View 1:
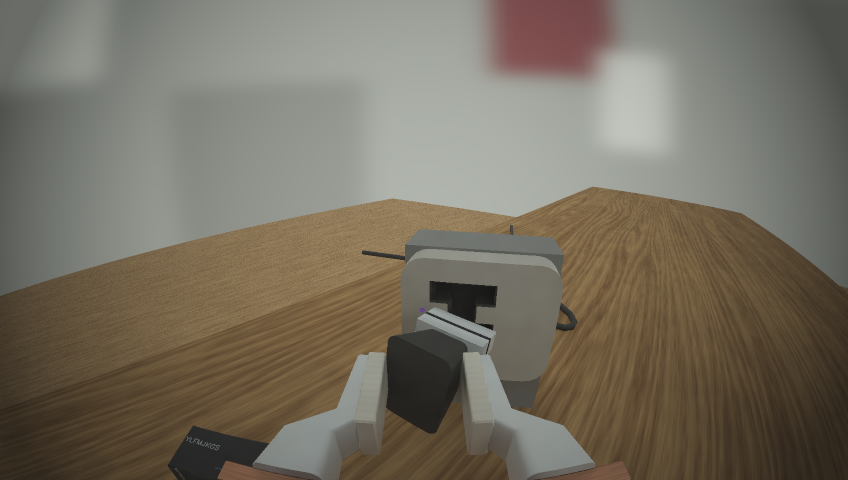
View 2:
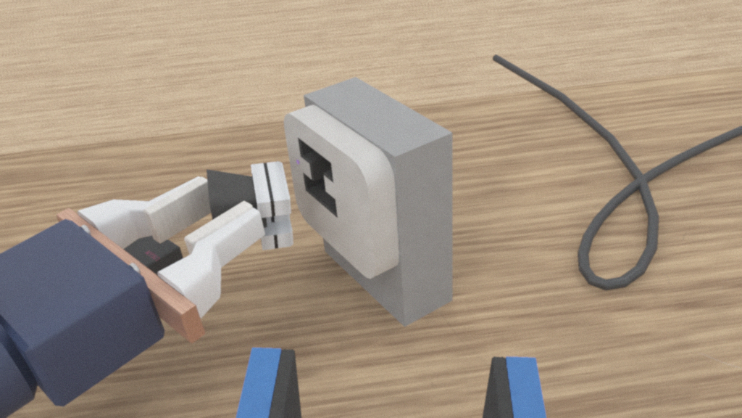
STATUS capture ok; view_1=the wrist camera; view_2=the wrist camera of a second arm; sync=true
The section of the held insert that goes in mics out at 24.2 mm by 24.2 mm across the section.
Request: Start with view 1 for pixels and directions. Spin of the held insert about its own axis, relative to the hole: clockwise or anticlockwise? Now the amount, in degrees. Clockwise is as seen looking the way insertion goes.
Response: Clockwise, 7 deg
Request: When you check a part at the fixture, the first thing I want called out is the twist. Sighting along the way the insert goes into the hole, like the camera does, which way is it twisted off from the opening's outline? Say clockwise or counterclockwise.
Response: clockwise
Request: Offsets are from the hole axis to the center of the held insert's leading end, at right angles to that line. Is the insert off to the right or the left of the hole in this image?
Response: The right
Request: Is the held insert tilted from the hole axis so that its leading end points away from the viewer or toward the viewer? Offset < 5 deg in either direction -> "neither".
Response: neither
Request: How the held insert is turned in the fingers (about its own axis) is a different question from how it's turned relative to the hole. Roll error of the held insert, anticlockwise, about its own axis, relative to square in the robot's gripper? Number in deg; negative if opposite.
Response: -9
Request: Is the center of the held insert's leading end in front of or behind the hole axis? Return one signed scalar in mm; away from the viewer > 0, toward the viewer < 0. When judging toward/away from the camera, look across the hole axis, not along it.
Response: 5.1
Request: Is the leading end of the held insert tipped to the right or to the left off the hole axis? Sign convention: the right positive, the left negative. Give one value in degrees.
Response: 22
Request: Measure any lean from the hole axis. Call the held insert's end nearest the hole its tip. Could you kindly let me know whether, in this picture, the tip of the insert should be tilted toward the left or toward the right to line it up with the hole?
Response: The tip should be tilted toward the left.
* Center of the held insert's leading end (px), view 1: [459, 346]
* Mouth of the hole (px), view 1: [461, 313]
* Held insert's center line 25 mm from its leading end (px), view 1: [421, 380]
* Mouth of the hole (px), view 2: [317, 177]
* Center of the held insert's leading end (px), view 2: [287, 203]
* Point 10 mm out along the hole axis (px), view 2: [296, 186]
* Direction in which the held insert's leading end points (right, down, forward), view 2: [0.97, -0.13, 0.18]
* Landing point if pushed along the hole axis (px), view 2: [320, 189]
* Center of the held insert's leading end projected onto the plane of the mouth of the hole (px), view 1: [464, 325]
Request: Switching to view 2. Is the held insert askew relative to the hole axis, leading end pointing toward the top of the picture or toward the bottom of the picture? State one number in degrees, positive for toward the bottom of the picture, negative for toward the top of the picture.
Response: 15
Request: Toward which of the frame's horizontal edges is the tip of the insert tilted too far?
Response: Toward the bottom edge
